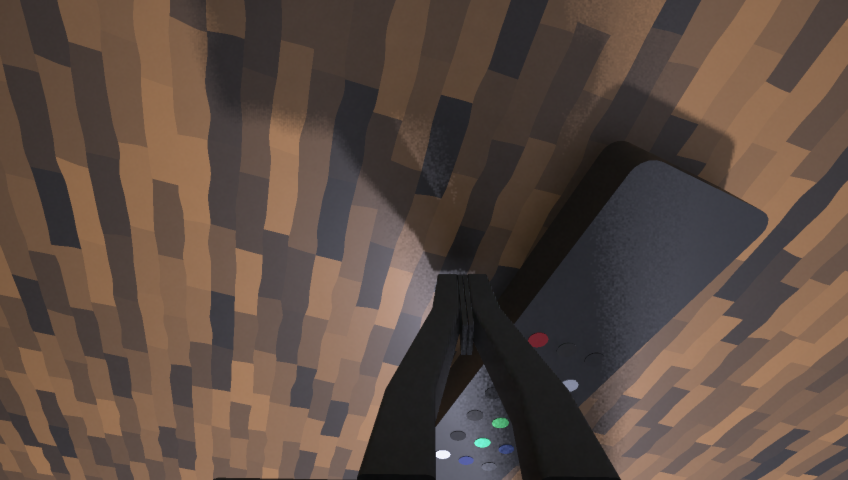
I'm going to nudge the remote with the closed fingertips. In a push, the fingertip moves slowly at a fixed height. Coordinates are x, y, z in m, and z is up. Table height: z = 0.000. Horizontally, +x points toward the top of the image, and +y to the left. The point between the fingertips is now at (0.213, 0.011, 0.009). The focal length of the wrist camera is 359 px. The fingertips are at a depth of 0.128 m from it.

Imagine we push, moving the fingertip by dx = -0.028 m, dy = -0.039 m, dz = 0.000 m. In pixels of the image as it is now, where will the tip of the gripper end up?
(558, 344)

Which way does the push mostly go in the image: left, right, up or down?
right

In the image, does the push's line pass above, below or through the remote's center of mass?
Above it

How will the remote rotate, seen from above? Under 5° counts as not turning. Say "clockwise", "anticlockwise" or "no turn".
clockwise

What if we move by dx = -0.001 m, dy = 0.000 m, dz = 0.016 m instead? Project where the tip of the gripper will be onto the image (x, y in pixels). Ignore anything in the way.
(465, 322)
